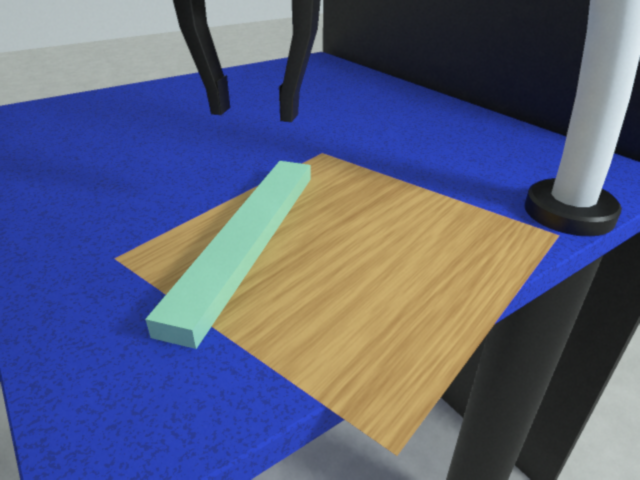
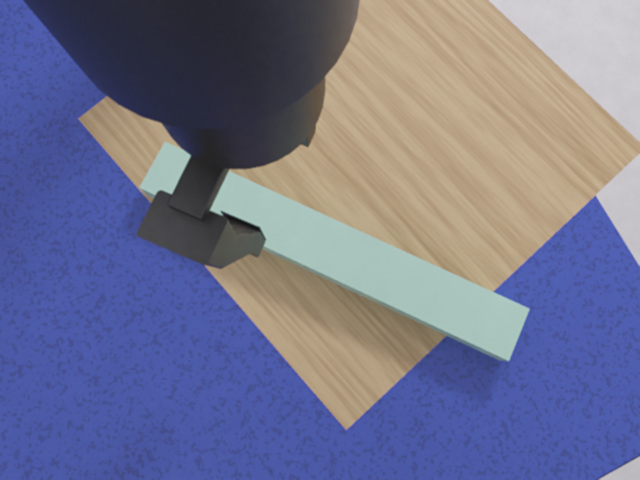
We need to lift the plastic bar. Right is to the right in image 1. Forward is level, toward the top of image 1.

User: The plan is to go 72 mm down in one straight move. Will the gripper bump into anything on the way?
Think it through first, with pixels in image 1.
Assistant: Path of the gripper's tip: (254, 114) to (259, 185)
Height above the table: 114 mm to 41 mm
Nothing is in the way.
Answer: No.
